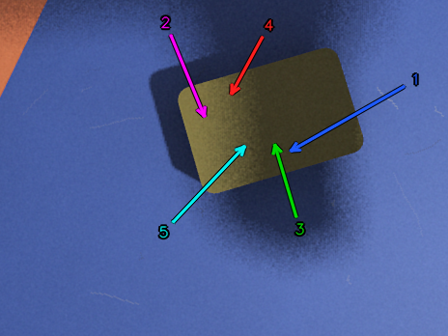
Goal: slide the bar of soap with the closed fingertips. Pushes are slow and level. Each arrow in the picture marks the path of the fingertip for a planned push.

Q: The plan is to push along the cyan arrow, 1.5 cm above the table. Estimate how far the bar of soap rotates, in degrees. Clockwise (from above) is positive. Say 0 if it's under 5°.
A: 0
